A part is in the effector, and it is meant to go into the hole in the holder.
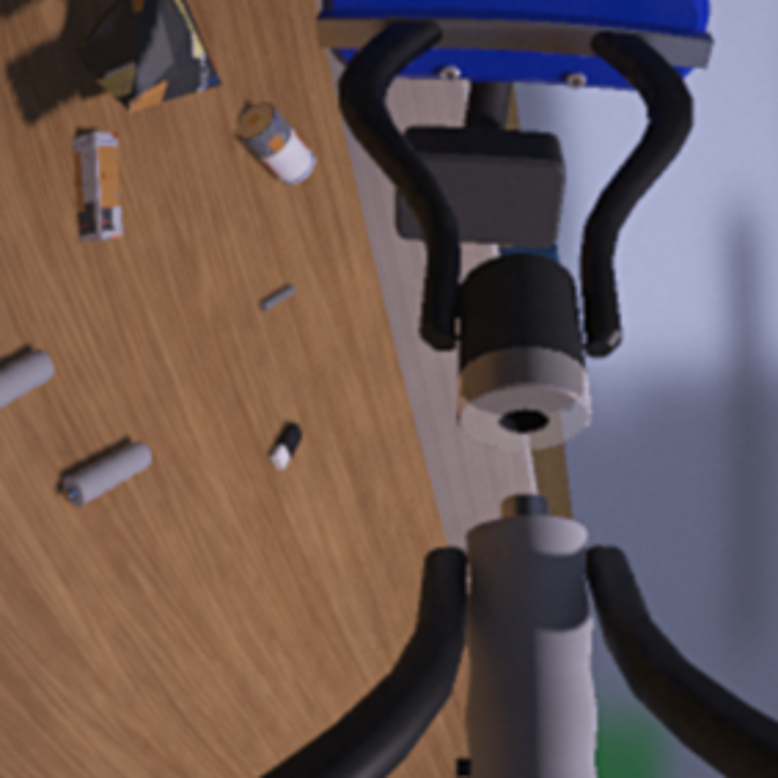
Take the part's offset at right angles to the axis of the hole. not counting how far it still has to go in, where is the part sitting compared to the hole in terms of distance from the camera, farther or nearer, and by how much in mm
farther, 2.4 mm
